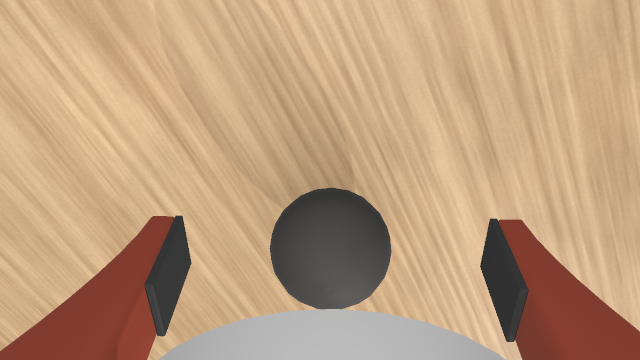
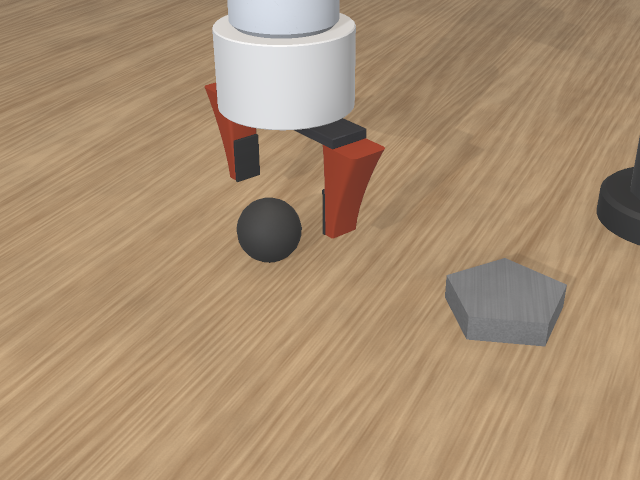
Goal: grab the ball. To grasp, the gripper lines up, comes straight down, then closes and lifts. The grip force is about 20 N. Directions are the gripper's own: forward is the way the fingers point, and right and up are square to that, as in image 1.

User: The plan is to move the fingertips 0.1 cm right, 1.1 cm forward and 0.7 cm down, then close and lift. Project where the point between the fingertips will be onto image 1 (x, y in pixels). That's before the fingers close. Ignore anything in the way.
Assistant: (337, 234)

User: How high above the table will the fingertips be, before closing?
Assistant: 2.3 cm

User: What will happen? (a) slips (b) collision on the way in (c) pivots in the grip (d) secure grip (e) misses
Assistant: d

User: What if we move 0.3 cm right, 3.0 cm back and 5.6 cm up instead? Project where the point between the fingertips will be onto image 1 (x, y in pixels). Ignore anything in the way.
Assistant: (353, 105)

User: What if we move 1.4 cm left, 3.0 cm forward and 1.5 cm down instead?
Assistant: (294, 219)

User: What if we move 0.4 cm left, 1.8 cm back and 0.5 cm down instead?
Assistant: (320, 295)

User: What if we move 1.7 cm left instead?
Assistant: (277, 240)

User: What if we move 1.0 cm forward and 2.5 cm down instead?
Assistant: (334, 282)

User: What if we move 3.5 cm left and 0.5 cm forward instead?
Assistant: (218, 228)

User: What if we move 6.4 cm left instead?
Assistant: (116, 238)
